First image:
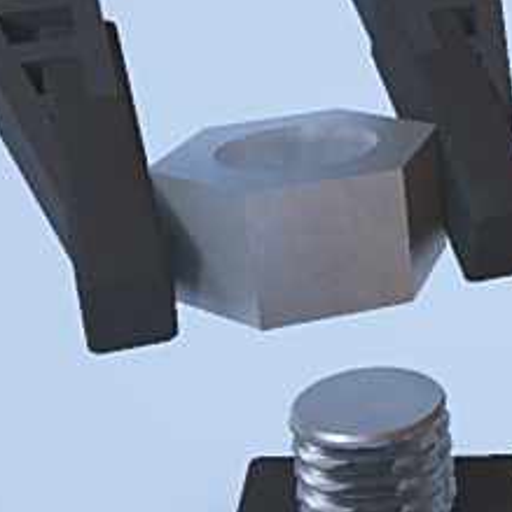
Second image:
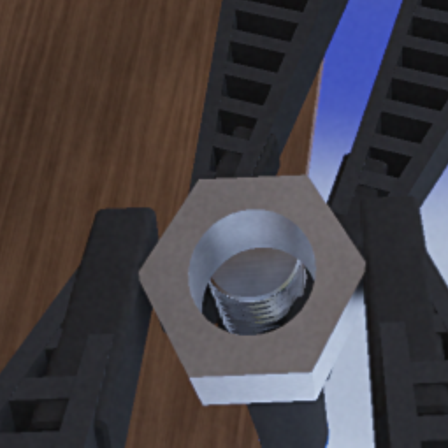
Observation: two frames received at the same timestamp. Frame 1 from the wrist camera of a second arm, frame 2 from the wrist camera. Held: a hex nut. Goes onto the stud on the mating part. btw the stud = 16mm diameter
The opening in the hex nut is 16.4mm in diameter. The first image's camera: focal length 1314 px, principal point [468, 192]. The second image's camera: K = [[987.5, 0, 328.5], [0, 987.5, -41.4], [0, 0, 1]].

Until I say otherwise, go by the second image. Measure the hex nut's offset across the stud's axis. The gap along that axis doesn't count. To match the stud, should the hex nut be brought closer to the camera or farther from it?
Farther
